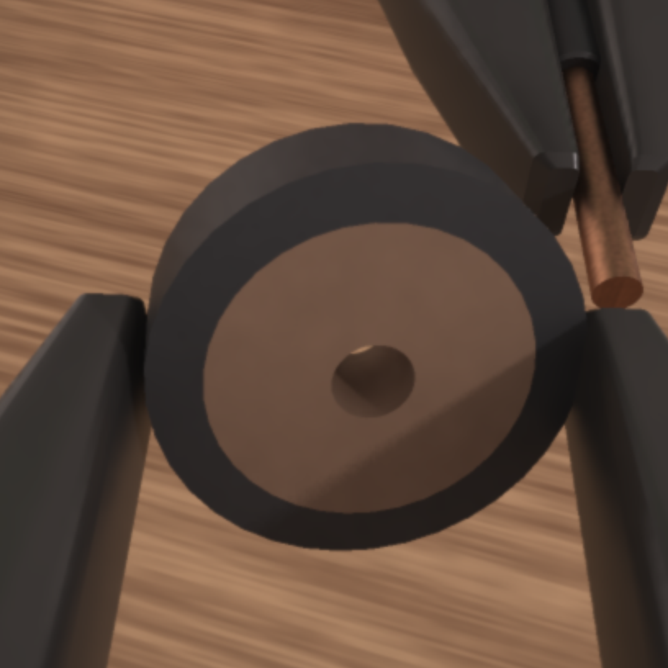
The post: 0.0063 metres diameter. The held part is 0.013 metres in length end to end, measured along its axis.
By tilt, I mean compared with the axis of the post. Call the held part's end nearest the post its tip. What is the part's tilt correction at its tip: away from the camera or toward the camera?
The tip needs 20° toward the camera.
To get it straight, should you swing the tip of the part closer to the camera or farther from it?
closer
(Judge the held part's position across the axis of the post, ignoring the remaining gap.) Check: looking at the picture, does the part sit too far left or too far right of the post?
Too far left
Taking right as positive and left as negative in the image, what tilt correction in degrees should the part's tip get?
15°
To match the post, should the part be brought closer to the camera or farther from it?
Farther
